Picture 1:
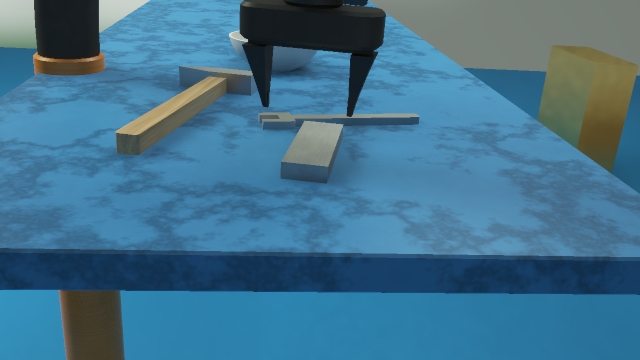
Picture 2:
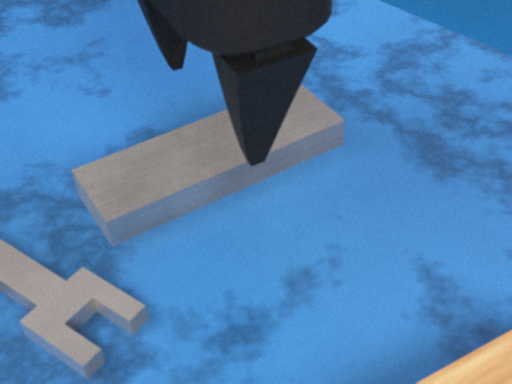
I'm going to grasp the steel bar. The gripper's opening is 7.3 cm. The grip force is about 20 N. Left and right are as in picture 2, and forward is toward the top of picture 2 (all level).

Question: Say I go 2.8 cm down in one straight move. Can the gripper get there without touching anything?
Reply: Yes.
